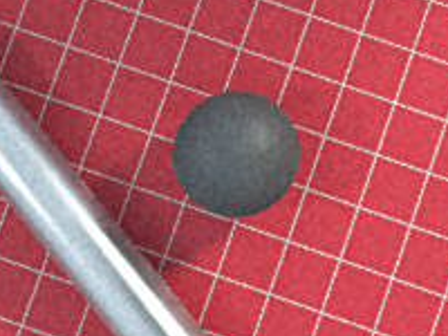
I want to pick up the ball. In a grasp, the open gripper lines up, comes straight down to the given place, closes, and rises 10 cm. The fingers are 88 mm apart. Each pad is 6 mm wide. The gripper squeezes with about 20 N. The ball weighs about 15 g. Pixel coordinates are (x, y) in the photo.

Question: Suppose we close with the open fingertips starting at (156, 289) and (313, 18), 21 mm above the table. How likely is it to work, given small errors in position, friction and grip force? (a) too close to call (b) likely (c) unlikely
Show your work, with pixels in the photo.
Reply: Way in: clear.
The fingers overlap it by 15 mm from their tips.
Width at the pads: 34 mm
Once gripped, the pads press on it about 10° from head-on.
Weight: about 15 g
Center of mass: (237, 153), 1 mm horizontally from the middle of where it's gripped
The pads can hold that.
Answer: b
